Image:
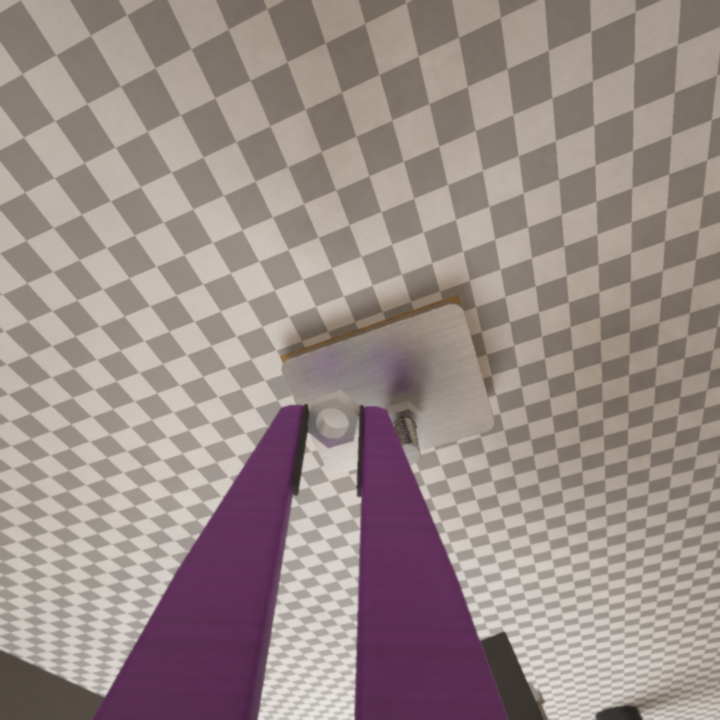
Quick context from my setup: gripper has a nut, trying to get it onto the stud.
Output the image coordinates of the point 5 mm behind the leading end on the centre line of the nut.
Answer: (333, 420)

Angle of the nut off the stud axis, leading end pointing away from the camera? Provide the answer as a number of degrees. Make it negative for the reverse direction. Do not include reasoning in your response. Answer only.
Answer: 5

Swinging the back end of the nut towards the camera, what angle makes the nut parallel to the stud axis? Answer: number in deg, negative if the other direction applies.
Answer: -5

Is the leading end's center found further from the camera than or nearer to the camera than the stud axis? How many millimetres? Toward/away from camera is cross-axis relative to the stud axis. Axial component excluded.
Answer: Nearer, 15.1 mm

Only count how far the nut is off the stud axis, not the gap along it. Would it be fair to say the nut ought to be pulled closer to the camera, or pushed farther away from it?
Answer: pushed

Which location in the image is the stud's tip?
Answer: (407, 455)

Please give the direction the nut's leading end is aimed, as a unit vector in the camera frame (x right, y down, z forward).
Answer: [0.12, -0.23, 0.97]

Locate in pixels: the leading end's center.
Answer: (337, 413)

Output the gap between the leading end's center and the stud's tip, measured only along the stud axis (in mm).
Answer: 4.2 mm

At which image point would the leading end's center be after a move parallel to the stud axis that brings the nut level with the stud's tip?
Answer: (338, 407)

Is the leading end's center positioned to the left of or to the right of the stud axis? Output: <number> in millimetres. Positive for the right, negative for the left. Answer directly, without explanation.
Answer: -21.1

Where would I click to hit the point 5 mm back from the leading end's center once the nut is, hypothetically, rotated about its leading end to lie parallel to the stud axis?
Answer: (334, 422)

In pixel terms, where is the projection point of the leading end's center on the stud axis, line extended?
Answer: (408, 463)

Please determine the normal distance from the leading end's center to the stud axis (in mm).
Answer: 25.9 mm
